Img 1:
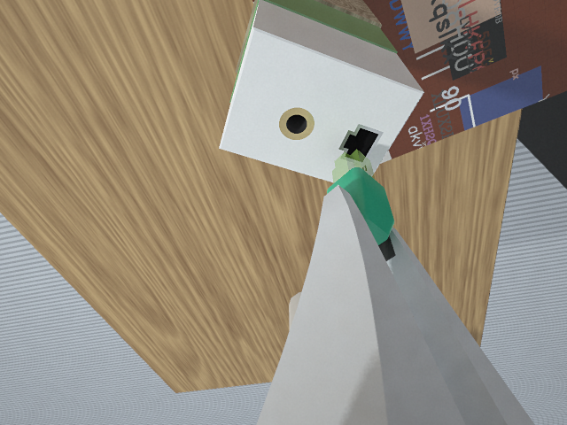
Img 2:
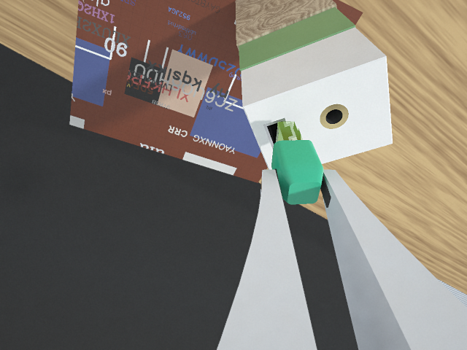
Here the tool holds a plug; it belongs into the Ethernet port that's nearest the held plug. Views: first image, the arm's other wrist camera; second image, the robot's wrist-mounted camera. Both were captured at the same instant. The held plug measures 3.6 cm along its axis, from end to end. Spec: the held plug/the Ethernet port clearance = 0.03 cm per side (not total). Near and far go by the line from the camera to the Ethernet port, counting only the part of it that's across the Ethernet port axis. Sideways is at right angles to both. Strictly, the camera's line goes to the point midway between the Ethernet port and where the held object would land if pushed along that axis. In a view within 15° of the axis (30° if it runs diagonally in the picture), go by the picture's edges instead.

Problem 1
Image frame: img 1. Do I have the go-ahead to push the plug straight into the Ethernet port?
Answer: Not yet. Tilt the plug's back end 2.1° away from the viewer, pivoting on its tip. Roll it 21.5° anticlockwise, as seen from its back end. Shift the plug 5.3 mm to the right and 1.7 mm toward the viewer. Then push it straight in.
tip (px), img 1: (350, 165)
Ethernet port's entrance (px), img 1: (361, 145)
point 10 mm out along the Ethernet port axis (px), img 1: (366, 160)
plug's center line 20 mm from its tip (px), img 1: (357, 200)
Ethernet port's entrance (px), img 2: (278, 134)
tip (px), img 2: (284, 133)
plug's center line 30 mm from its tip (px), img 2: (299, 180)
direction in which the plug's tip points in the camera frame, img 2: [-0.05, -0.64, 0.77]
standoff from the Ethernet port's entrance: 7.5 mm
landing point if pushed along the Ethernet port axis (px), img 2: (282, 124)
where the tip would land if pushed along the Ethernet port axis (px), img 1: (347, 153)
